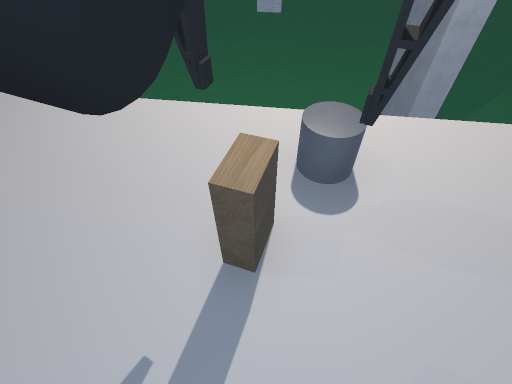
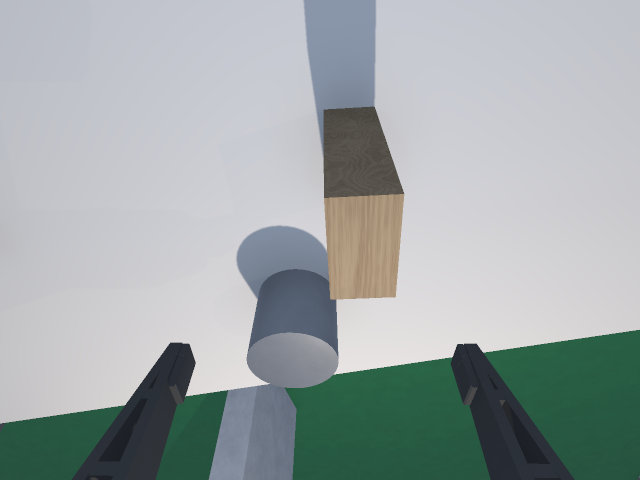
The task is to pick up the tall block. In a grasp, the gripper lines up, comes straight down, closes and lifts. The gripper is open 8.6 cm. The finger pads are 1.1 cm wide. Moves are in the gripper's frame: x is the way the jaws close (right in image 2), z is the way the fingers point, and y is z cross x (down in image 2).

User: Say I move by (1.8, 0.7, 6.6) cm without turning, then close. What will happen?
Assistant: It's held firmly, and lifts cleanly.
